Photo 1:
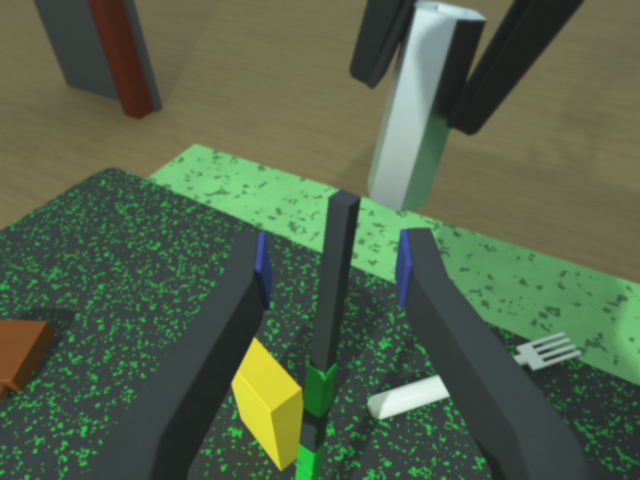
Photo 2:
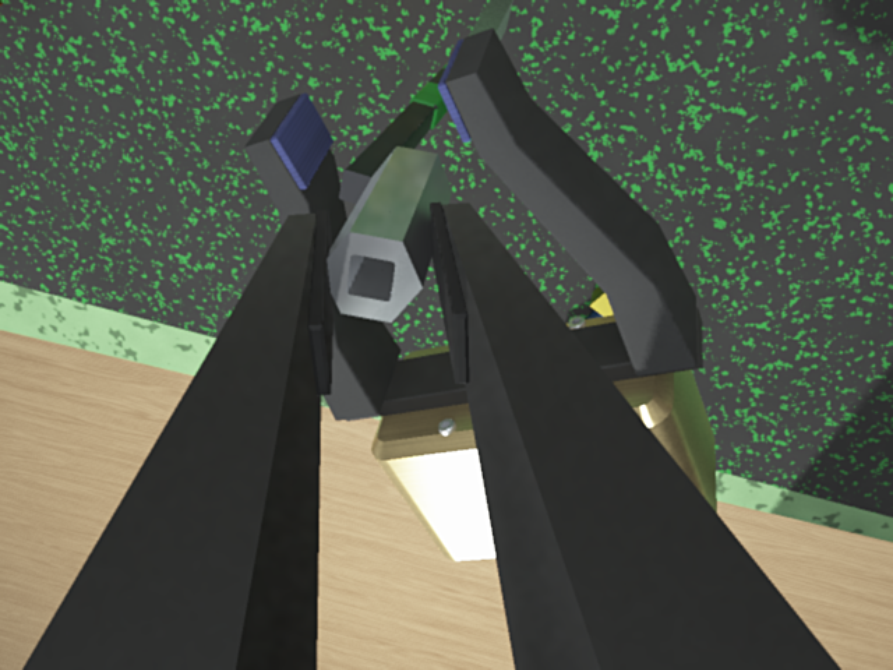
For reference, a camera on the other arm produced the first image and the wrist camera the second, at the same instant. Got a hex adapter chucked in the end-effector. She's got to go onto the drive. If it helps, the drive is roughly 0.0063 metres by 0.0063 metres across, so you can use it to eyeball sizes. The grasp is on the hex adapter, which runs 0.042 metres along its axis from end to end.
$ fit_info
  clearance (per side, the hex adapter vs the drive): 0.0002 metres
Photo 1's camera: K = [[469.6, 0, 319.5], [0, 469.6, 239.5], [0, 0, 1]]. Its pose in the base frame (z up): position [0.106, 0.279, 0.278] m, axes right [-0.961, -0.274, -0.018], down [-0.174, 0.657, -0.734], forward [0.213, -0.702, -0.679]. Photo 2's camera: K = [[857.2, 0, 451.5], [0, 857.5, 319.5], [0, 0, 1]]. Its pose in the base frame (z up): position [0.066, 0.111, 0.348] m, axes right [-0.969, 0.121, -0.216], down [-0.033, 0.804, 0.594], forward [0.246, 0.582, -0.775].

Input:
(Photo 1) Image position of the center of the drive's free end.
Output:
(345, 197)
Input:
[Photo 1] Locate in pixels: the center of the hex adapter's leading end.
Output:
(395, 195)
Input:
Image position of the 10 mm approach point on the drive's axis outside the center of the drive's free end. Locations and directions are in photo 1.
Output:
(350, 160)
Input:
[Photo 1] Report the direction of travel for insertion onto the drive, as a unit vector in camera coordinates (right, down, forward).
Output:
[-0.09, 0.83, 0.56]
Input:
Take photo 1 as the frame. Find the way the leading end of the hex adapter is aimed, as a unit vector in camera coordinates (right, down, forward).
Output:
[-0.14, 0.79, 0.59]
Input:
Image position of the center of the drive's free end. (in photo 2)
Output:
(356, 188)
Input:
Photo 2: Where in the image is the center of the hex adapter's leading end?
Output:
(412, 183)
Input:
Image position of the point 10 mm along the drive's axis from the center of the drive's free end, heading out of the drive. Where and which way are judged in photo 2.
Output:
(342, 205)
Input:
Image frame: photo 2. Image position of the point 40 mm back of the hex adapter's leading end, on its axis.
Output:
(373, 271)
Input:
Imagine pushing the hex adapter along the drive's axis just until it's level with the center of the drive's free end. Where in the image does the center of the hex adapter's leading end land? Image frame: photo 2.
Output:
(415, 179)
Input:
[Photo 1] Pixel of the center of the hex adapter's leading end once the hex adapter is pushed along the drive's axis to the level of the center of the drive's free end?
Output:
(393, 204)
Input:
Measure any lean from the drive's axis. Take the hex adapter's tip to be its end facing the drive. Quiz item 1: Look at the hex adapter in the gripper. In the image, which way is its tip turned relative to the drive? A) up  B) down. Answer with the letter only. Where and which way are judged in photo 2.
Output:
A
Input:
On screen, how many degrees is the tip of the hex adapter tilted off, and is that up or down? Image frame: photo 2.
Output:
2°, up
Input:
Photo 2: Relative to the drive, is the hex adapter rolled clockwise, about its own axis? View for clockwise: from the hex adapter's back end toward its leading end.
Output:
No
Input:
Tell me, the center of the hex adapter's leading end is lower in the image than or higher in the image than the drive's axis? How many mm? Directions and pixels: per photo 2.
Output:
Higher, 3 mm
